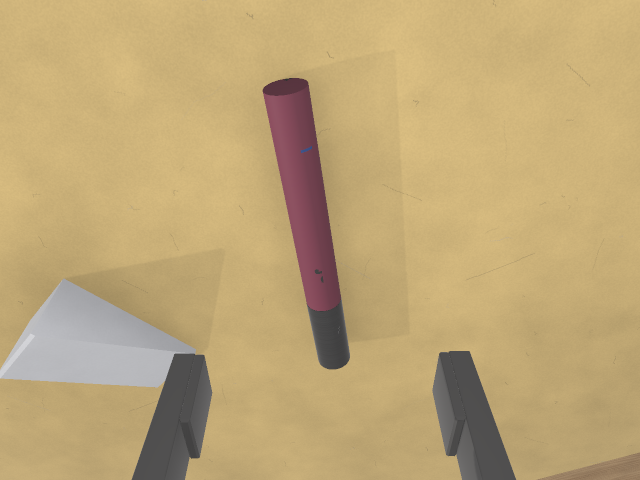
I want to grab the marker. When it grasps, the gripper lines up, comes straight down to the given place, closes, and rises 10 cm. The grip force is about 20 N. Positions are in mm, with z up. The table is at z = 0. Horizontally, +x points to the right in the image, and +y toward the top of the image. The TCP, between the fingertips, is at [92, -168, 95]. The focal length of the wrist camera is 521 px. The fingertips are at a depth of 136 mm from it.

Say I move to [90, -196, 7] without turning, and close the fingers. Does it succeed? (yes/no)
yes

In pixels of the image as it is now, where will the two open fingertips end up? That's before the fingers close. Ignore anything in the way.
[245, 252] and [383, 250]
